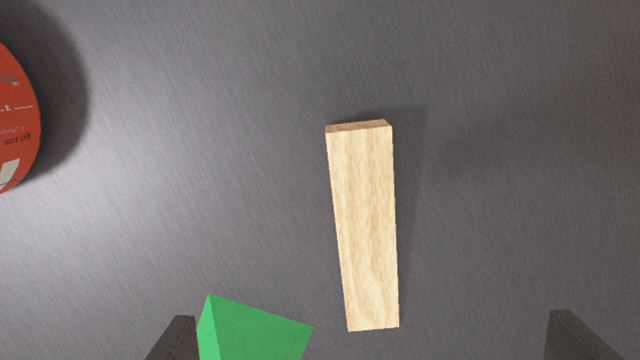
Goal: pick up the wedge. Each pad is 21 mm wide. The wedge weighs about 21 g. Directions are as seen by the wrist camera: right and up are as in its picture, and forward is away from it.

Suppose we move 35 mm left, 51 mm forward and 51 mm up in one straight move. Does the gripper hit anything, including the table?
No.
